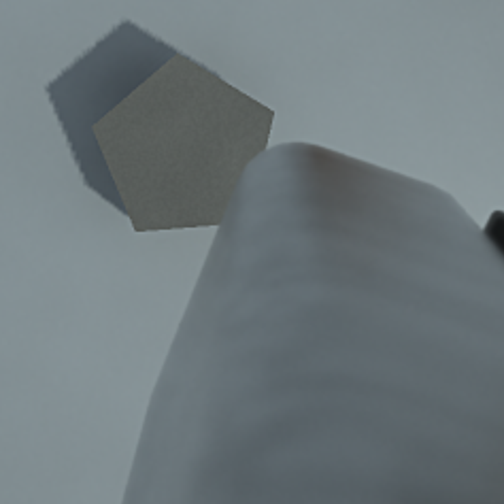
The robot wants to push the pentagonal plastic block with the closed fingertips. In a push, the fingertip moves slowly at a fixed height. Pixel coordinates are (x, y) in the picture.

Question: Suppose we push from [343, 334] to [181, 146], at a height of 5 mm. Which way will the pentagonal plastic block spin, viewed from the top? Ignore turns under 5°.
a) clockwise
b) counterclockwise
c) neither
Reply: c
